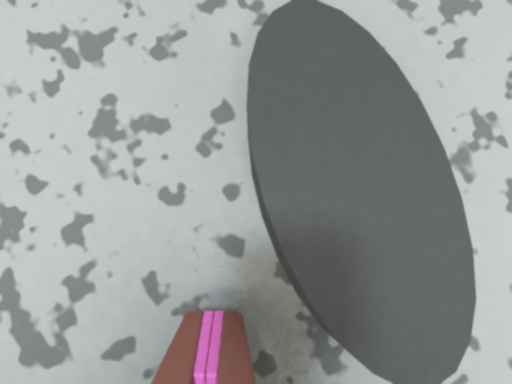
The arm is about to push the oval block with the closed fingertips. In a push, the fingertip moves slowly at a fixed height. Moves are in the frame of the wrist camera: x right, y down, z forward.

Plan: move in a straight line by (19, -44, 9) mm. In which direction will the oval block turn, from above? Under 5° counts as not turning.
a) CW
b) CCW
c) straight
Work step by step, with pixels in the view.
The push goes from (214, 316) to (285, 154).
In the view, it goes mostly up.
The center of mass is at (343, 185).
The push's line passes left of the center of mass.
Pushing up, left of the center of mass, turns it clockwise.
Answer: a

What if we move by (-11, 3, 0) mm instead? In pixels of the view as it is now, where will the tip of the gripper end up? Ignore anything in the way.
(173, 327)

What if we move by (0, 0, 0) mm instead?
(214, 316)
